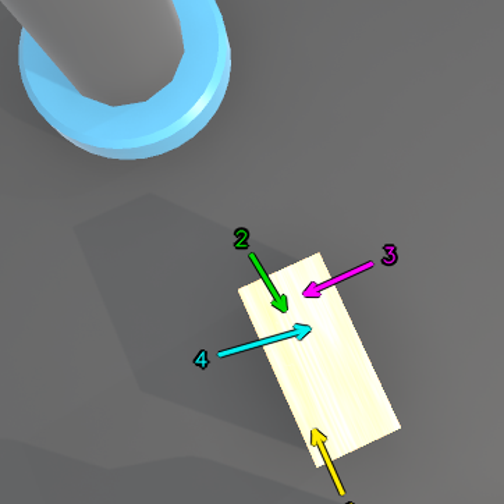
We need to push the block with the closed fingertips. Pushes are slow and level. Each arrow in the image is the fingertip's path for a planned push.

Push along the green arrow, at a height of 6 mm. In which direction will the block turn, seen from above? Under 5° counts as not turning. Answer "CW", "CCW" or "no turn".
no turn
